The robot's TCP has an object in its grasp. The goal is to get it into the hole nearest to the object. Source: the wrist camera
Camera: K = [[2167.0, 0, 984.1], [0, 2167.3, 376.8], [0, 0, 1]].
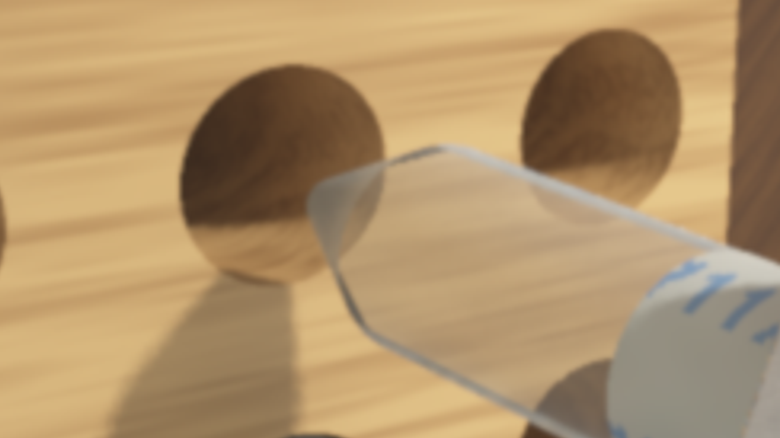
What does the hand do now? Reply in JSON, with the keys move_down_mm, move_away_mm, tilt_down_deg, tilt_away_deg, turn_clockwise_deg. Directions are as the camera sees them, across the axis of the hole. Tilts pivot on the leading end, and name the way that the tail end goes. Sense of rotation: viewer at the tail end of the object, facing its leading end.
{"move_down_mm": -0.4, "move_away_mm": -0.5, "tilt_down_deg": 1, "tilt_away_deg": 1, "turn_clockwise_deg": 0}

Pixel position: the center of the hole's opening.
(286, 176)

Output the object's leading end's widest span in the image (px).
52

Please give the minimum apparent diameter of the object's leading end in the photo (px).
44

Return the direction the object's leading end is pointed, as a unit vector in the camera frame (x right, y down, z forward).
[-0.73, -0.29, 0.62]

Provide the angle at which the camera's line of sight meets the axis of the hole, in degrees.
34

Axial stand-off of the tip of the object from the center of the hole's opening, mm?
5 mm

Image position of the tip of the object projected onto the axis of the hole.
(327, 196)

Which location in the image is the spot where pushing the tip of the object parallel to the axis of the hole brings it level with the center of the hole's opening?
(288, 184)

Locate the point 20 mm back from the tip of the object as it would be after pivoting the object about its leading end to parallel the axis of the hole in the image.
(500, 285)
